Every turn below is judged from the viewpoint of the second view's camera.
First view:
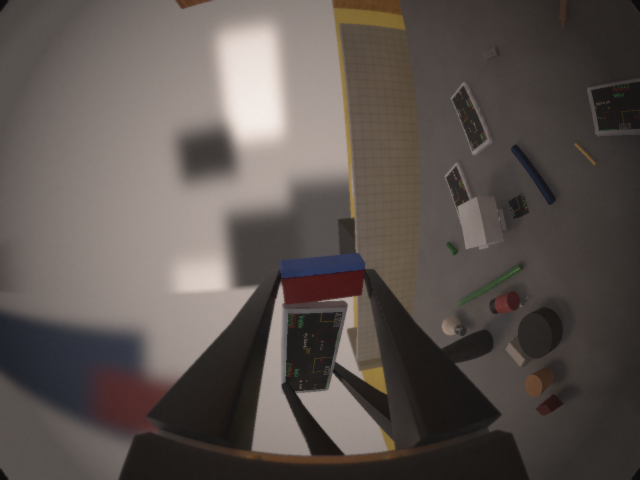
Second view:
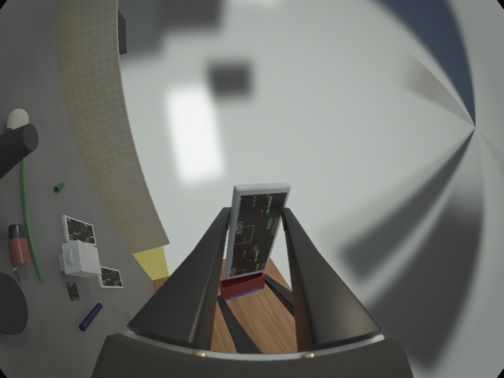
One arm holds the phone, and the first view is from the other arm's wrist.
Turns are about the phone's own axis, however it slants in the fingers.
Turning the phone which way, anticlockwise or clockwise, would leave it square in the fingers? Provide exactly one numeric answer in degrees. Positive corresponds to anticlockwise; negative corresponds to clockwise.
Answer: -22.6
